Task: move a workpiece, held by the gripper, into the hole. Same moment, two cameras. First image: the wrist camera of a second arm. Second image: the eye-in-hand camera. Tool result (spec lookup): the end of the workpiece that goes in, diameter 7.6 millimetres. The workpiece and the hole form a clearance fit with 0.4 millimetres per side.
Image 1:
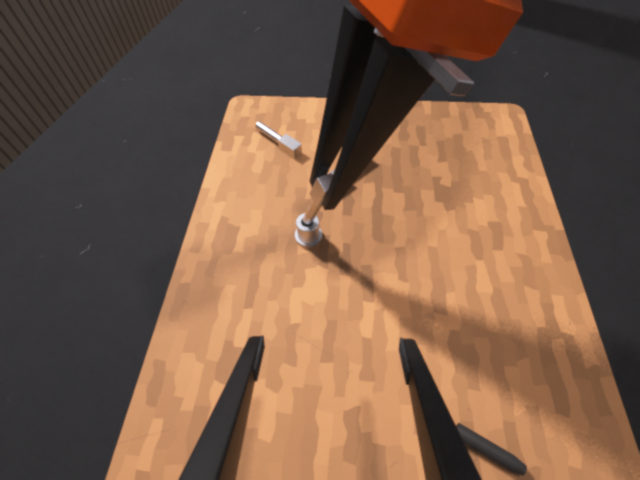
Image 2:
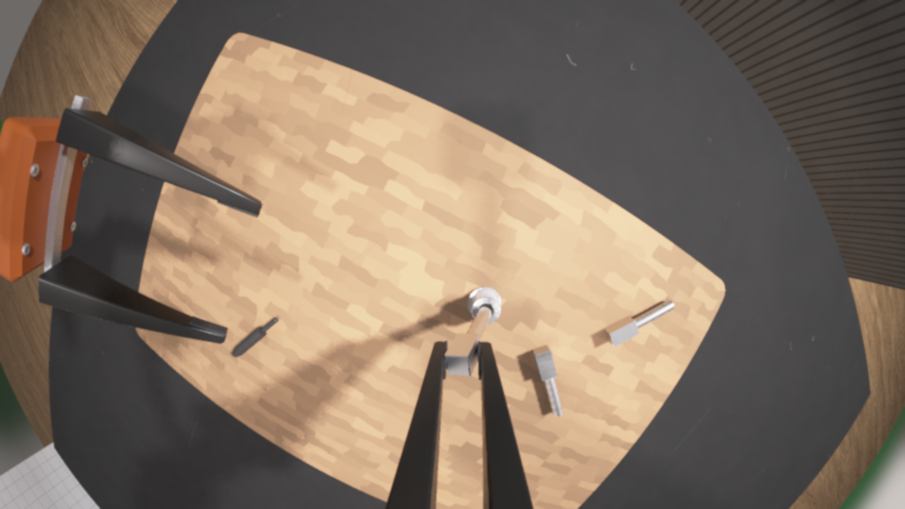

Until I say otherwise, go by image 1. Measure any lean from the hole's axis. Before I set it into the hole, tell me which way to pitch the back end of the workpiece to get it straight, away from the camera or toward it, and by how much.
Away from the camera by 12°
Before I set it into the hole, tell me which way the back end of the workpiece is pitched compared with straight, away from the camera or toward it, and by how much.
Toward the camera by 12°
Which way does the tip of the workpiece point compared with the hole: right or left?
Left
